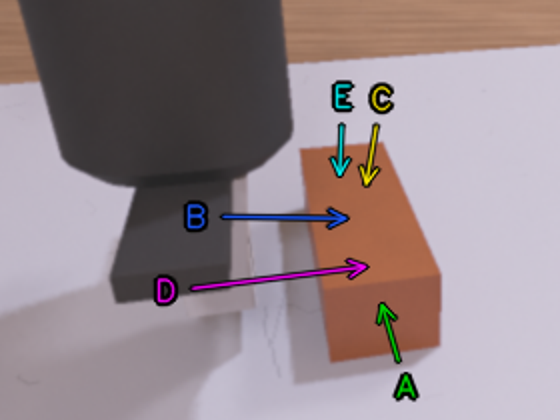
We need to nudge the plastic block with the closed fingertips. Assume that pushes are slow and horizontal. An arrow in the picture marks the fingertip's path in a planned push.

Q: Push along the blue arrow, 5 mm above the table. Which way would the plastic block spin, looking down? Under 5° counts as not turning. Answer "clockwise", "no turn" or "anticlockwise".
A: clockwise
